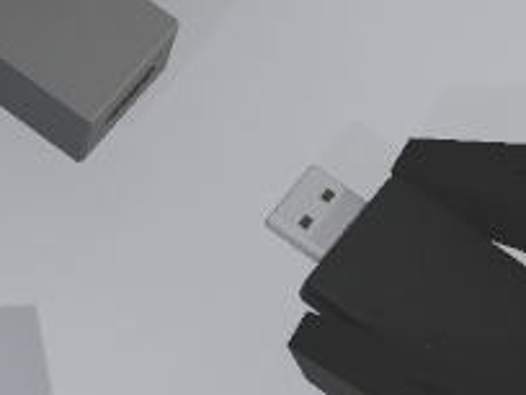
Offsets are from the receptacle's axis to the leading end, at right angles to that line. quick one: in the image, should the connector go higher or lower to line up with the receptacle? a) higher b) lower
b
